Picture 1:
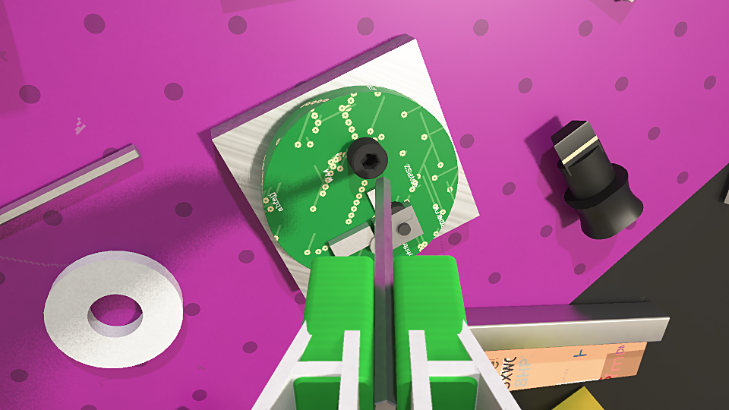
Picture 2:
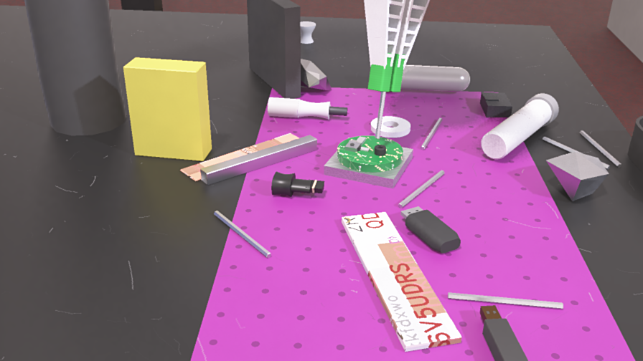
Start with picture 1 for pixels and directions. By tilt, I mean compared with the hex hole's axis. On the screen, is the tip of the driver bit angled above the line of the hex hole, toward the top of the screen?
Yes

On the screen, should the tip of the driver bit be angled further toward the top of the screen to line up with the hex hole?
No

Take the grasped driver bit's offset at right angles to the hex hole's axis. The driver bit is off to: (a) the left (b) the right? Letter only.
b

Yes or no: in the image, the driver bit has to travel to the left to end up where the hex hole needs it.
Yes

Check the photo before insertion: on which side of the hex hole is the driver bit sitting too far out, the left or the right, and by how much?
The right, 1.1 mm

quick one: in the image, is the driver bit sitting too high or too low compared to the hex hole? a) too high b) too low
b

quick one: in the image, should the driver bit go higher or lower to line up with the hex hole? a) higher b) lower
a

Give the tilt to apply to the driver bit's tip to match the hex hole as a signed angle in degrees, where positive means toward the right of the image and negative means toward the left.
-16°

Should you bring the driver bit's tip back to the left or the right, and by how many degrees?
The left, 16°
